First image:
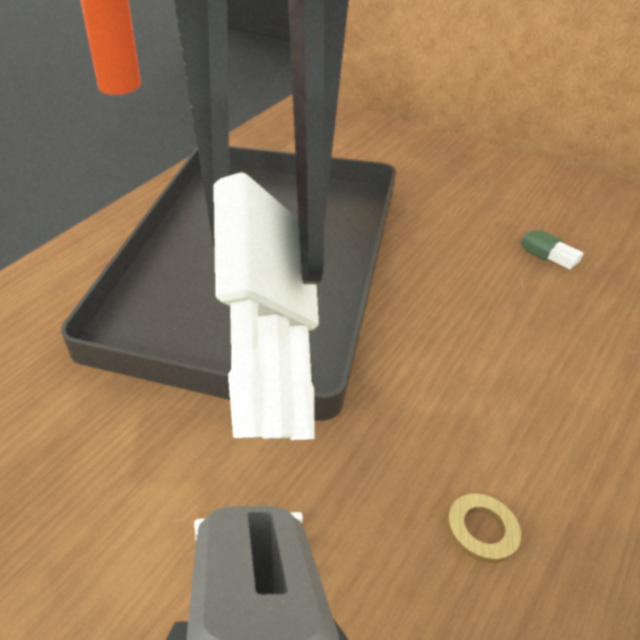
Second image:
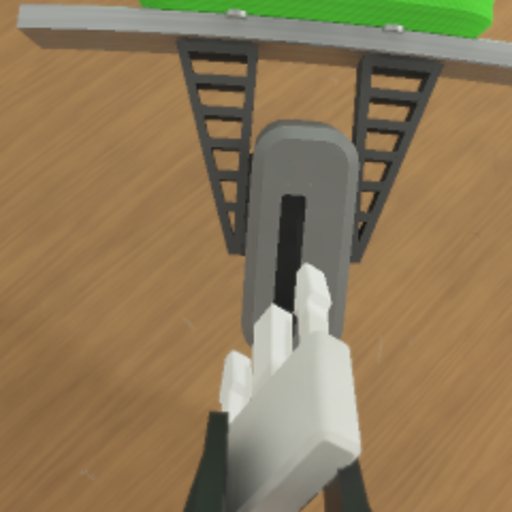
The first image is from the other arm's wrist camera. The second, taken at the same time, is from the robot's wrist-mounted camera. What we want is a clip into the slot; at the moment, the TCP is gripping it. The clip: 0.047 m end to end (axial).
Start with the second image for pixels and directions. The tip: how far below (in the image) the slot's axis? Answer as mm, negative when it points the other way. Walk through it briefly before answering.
Tip at (272, 318), slot at (288, 267)
Gap along the axis ≈ 18.4 mm
Pushed straight in, it lands at (271, 291)
Its miss has a component of 23.6 px down in the image
Scale that way ≈ 4.75 px/mm
Offset = 23.6 / 4.75 = 5.0 mm
Answer: 5.0
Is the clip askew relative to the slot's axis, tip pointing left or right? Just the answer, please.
right
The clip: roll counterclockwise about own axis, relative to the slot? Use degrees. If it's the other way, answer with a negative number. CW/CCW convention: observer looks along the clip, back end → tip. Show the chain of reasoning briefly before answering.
Across its tip, its midline runs from (263, 312) to (282, 323)
Matched to the slot, that would run from (261, 317) to (284, 319)
So it's rolled about 31° clockwise
Answer: -31
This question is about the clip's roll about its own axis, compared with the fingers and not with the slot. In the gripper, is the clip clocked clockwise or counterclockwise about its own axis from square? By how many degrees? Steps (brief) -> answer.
Across its tip, its midline runs from (263, 312) to (282, 323)
Square in the fingers, that would run from (261, 317) to (284, 319)
So it's rolled about 31° clockwise
Answer: clockwise, 31 degrees
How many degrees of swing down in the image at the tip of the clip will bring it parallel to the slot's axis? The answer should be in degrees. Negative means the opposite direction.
18
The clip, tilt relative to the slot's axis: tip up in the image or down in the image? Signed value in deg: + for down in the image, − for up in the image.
-18
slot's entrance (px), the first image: (264, 547)
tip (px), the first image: (277, 438)
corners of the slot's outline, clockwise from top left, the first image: (247, 512), (271, 511), (288, 594), (255, 594)
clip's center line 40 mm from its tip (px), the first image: (269, 237)
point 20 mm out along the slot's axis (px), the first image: (263, 437)
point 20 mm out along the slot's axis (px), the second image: (291, 294)
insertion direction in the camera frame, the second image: [-0.12, -0.27, 0.95]
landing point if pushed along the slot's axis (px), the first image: (278, 533)
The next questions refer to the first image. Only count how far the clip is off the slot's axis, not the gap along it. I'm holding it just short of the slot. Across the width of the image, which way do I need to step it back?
To the left.
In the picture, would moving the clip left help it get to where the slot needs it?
Yes
